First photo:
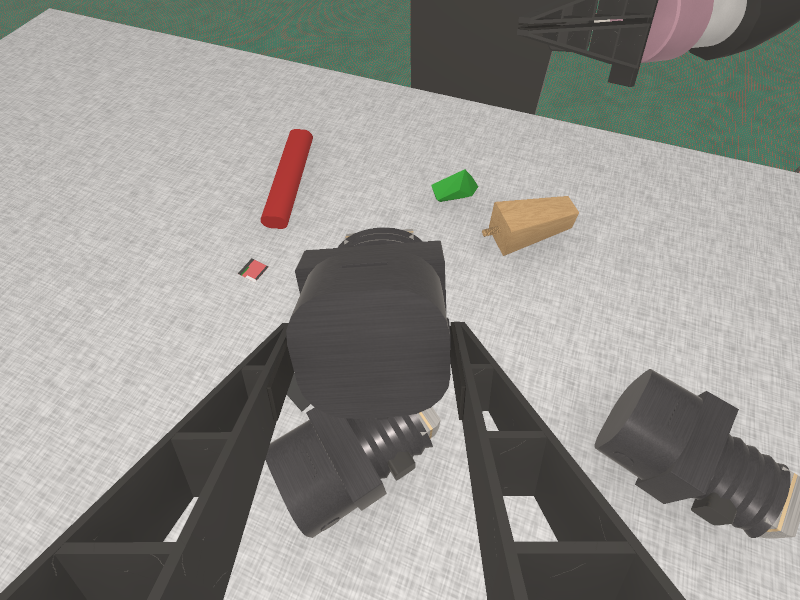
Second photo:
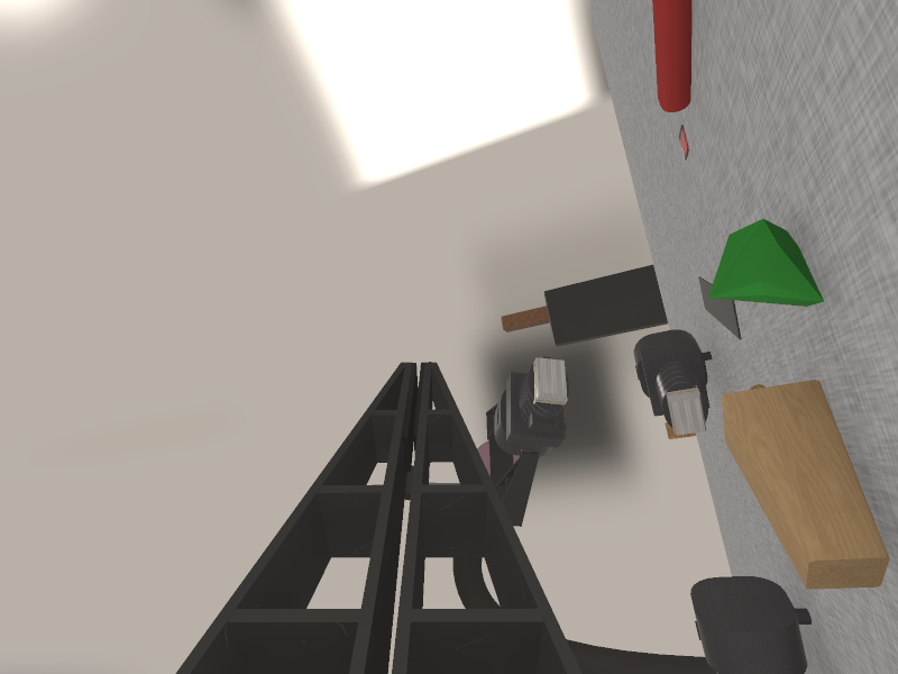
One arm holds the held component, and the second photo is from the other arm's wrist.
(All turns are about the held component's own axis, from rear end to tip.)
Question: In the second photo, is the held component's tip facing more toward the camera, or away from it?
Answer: toward
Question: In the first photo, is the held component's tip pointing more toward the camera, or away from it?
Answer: away
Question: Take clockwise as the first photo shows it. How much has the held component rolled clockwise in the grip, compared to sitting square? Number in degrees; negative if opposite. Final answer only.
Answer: -3.9
